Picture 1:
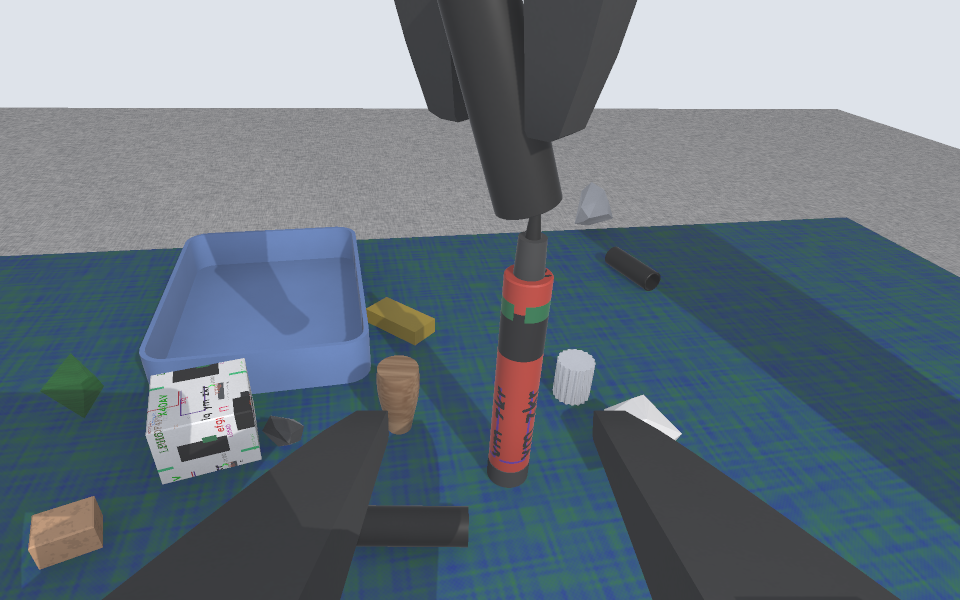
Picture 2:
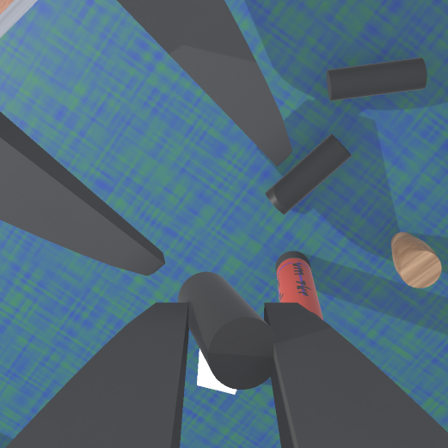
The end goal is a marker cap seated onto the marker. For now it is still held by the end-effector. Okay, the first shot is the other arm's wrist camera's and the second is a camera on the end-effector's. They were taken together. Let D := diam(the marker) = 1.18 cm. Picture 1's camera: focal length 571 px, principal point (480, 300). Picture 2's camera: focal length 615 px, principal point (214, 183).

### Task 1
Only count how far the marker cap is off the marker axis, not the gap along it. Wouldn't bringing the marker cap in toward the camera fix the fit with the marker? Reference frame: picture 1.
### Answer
No
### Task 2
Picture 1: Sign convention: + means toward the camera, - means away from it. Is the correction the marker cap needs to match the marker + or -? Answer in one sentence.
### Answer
The correction is -.
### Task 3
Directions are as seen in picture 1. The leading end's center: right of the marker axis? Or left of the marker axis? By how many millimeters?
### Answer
Left, 2.2 mm
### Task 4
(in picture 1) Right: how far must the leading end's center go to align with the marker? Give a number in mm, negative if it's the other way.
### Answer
2.2
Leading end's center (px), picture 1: (528, 205)
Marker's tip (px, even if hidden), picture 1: (535, 210)
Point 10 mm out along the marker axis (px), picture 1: (538, 183)
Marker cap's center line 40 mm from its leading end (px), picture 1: (482, 11)
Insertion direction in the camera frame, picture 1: [-0.05, 0.85, 0.52]
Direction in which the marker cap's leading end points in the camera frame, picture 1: [0.26, 0.84, 0.48]
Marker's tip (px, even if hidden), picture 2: (318, 413)
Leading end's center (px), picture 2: (205, 298)
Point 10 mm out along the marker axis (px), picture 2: (322, 432)
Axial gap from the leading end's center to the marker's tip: 28.4 mm
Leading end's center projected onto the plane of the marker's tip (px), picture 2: (211, 260)
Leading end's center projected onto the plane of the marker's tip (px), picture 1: (517, 312)
